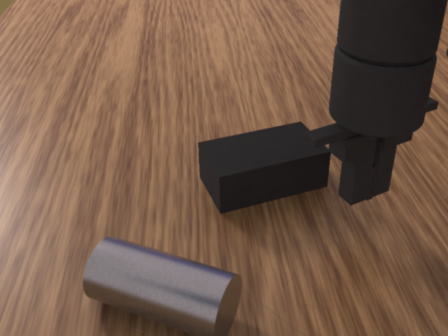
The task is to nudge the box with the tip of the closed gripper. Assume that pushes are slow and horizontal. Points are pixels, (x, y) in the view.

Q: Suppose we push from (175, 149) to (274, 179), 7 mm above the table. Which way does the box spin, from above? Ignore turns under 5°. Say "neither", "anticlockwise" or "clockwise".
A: anticlockwise
